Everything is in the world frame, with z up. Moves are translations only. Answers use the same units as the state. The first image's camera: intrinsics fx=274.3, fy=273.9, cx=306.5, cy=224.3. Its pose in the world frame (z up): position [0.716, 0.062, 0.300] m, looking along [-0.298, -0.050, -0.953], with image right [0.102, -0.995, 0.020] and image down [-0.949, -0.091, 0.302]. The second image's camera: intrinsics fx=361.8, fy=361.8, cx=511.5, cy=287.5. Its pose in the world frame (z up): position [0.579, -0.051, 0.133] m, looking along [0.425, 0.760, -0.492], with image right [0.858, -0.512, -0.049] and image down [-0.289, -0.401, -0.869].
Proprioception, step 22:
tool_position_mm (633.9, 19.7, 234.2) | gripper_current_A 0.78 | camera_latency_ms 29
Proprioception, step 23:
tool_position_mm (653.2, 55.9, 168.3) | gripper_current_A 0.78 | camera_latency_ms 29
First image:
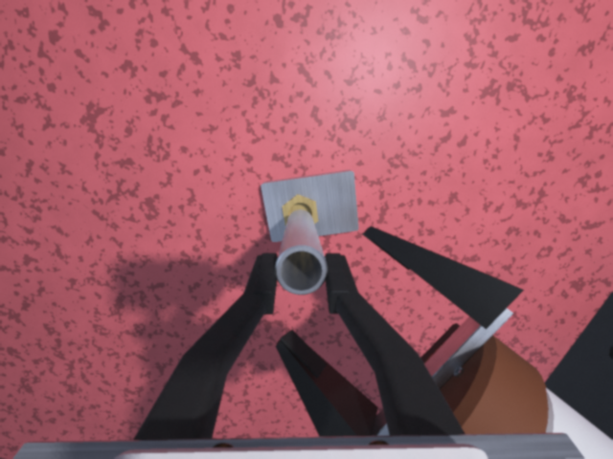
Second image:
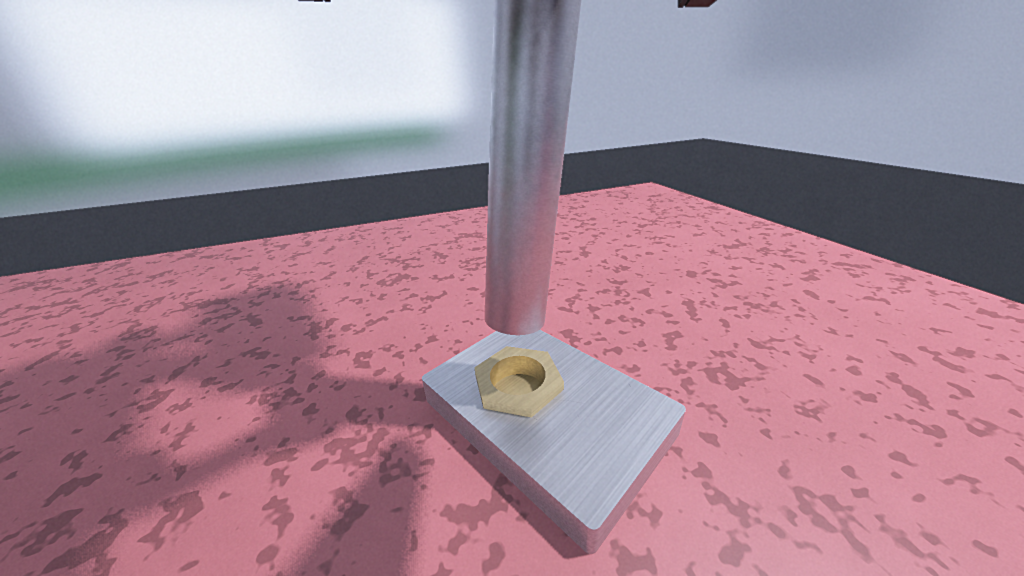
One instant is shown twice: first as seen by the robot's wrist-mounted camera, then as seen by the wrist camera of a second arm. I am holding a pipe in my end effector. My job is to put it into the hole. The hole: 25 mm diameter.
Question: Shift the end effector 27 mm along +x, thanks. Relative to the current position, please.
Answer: (27.0, 0.0, 0.0)

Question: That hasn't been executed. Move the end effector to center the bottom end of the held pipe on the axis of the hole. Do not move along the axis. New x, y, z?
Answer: (653.2, 55.9, 168.3)
